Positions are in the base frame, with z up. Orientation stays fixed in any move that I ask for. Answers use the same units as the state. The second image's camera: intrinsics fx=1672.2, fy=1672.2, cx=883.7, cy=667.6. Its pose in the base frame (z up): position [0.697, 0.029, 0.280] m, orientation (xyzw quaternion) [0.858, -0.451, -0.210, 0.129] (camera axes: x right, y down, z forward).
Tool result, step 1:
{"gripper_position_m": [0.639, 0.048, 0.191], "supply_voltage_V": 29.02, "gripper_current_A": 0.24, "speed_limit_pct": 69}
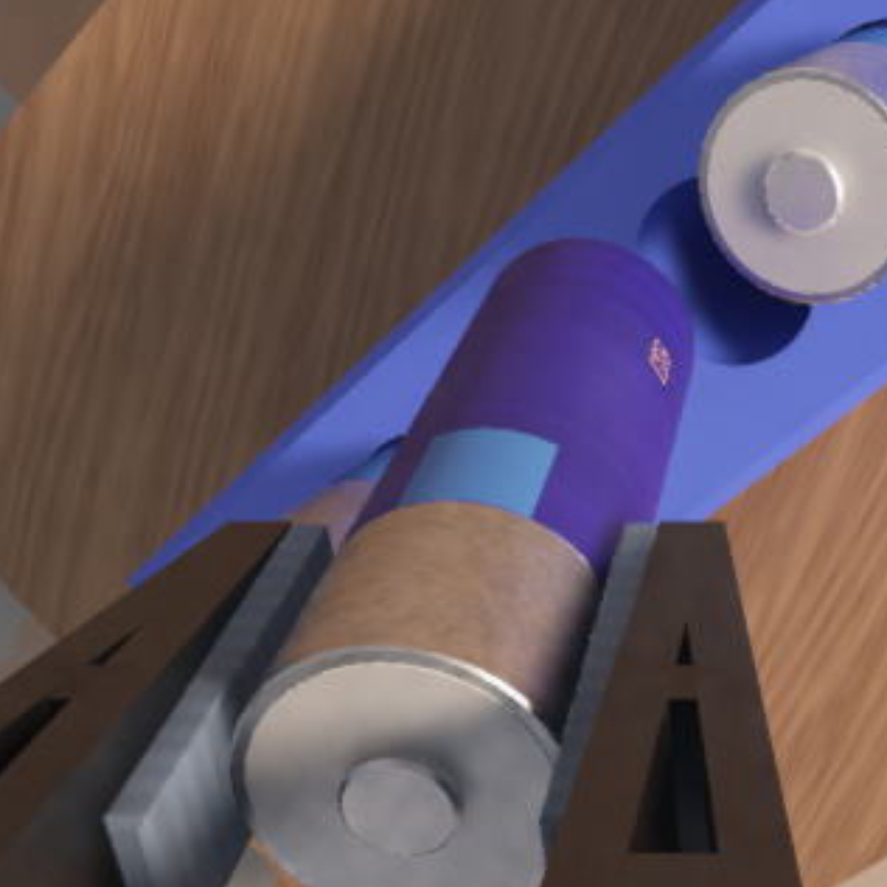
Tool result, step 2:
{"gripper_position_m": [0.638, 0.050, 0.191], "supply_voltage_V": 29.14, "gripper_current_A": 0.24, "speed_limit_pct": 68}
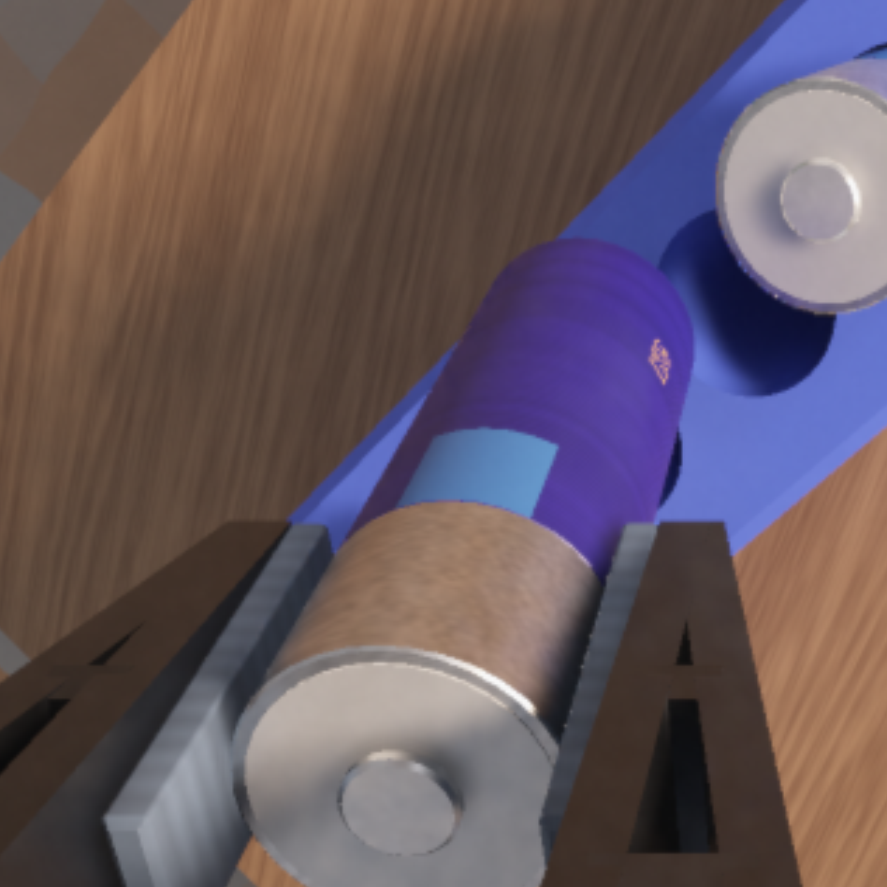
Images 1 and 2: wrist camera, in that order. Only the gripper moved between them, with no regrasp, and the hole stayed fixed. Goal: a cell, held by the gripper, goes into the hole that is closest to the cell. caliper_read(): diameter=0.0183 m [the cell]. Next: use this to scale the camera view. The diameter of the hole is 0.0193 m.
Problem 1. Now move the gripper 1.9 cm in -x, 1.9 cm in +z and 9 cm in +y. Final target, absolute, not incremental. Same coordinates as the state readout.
[0.619, 0.140, 0.210]
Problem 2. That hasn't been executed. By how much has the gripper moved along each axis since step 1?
[-0.001, 0.002, 0.000]
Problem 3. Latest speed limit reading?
68%
